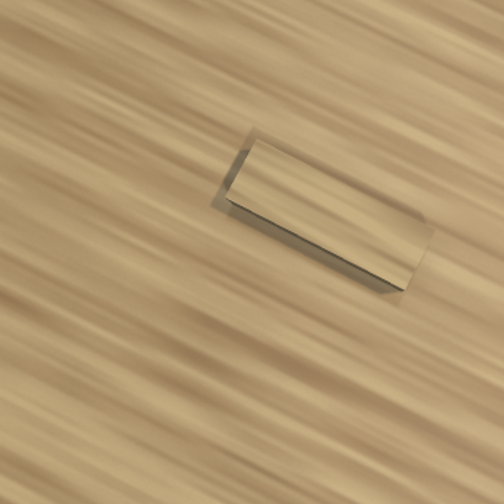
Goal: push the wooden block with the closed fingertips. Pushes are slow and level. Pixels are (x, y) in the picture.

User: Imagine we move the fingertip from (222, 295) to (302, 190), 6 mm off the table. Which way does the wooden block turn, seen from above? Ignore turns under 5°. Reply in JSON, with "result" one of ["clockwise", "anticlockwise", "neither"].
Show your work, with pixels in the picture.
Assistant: In the picture, it goes mostly up.
The center of mass is at (330, 216).
The push's line passes left of the center of mass.
Pushing up, left of the center of mass, turns it clockwise.
Answer: {"result": "clockwise"}
